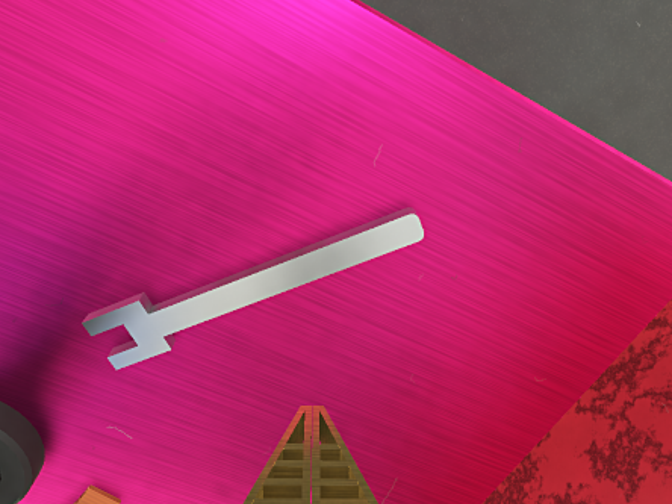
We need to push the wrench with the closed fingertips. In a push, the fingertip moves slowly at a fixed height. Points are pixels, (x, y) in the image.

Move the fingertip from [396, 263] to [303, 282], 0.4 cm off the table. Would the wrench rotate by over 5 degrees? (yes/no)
no
